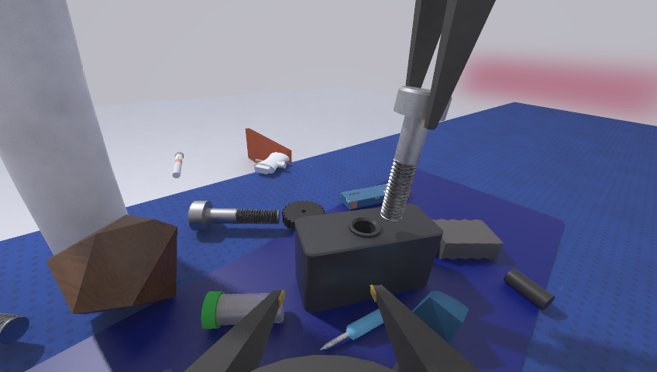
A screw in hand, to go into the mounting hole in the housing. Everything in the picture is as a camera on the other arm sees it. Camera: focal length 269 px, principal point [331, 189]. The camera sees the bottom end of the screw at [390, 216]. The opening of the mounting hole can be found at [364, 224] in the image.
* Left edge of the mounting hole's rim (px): [354, 222]
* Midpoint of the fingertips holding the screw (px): [416, 120]
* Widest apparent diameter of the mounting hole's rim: 22 px
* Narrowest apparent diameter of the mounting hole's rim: 13 px
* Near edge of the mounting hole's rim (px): [363, 231]
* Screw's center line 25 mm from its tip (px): [399, 184]
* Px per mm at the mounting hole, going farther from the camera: 0.8
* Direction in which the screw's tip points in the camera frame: [-0.14, 0.89, 0.44]
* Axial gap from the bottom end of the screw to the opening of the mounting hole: 11.8 mm
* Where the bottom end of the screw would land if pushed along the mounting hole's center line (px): [388, 229]
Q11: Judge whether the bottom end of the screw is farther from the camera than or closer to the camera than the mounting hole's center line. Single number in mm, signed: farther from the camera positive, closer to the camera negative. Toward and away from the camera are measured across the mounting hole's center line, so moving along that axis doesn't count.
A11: -0.1
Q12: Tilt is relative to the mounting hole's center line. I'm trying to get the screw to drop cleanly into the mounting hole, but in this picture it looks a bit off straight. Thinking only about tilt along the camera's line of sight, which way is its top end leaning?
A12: Away from the camera
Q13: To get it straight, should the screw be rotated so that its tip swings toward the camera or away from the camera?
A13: Away from the camera
